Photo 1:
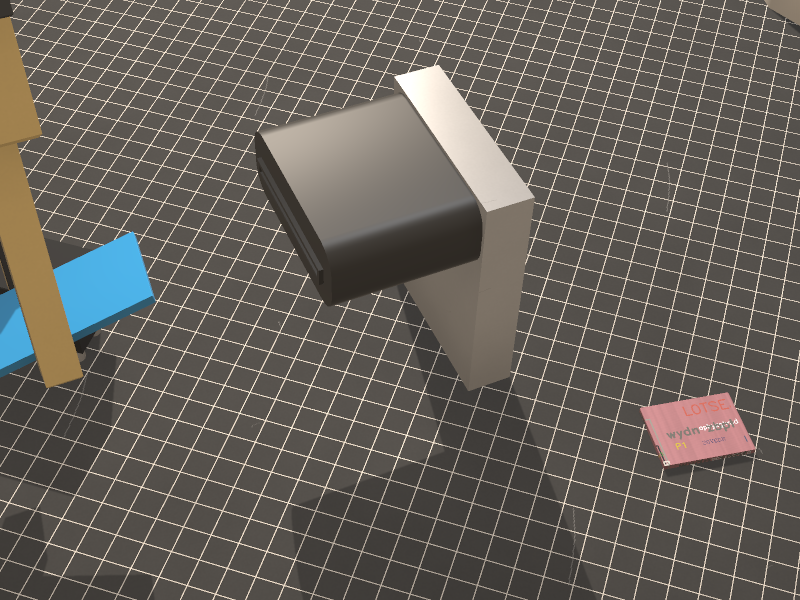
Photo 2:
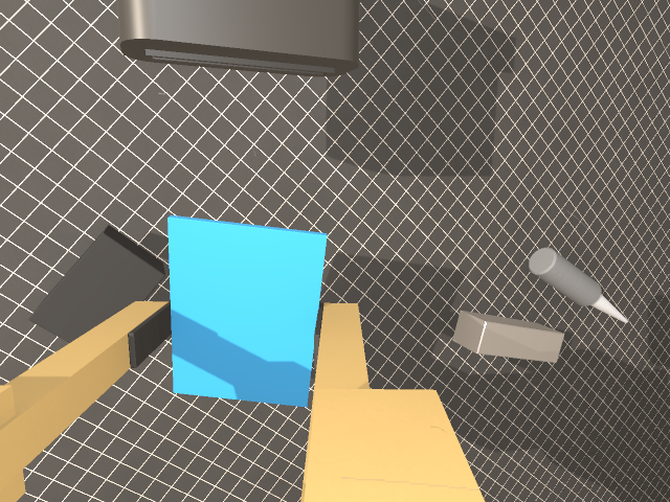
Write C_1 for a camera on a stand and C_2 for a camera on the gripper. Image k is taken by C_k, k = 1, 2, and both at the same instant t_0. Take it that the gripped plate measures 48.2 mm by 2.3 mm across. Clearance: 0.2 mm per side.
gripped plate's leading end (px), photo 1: [143, 264]
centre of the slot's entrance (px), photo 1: [287, 219]
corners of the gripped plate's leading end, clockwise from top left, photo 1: [133, 231], [136, 237], [156, 302], [152, 295]
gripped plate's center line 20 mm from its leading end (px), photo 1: [82, 294]
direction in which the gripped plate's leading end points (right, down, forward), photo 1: [0.89, -0.44, 0.08]
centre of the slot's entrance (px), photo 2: [245, 67]
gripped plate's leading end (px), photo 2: [248, 225]
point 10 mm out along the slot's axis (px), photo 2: [246, 103]
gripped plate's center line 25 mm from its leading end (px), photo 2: [245, 296]
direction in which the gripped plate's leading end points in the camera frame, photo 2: [0.12, -0.91, -0.40]
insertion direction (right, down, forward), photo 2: [0.01, -0.98, -0.18]
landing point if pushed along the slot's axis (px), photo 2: [244, 67]
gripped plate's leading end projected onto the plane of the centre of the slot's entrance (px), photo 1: [287, 222]

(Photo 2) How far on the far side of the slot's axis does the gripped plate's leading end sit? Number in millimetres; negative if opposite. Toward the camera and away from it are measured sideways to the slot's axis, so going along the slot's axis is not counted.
1.2

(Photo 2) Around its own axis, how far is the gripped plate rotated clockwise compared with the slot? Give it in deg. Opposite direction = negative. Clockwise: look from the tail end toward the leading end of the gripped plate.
-23.2

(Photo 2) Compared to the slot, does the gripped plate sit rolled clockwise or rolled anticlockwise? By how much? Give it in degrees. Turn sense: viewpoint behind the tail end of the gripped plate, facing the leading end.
anticlockwise, 23.2 degrees

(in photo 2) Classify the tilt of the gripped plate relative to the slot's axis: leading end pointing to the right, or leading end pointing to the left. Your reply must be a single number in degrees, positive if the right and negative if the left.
3.6

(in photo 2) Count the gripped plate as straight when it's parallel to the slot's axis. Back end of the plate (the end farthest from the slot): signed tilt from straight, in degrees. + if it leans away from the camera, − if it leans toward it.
14.2°

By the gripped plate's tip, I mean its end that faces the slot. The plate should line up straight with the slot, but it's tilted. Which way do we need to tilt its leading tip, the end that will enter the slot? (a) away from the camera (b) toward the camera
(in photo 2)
a

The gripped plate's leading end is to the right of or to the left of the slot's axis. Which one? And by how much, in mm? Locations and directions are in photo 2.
left, 0.3 mm

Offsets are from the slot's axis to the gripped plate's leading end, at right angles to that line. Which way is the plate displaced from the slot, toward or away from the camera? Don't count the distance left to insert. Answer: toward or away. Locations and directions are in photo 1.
away

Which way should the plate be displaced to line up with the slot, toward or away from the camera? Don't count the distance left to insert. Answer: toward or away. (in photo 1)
toward
